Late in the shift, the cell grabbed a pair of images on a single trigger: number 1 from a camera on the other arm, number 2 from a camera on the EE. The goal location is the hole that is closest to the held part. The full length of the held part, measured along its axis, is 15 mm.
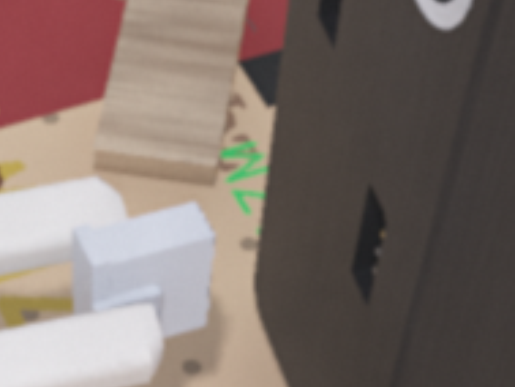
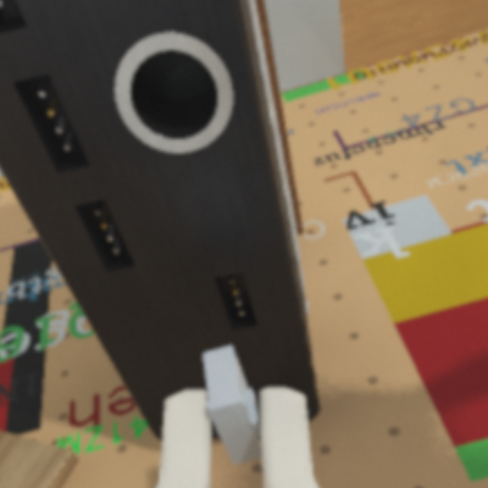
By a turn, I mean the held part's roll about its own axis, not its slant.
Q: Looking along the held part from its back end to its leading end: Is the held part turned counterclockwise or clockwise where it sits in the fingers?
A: Counterclockwise
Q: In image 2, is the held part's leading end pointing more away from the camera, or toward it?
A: Away
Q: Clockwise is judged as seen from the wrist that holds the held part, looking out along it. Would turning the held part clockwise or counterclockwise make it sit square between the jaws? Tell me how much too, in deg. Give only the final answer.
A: Clockwise, 13 degrees
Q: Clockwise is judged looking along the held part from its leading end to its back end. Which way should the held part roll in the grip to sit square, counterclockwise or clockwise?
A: Counterclockwise
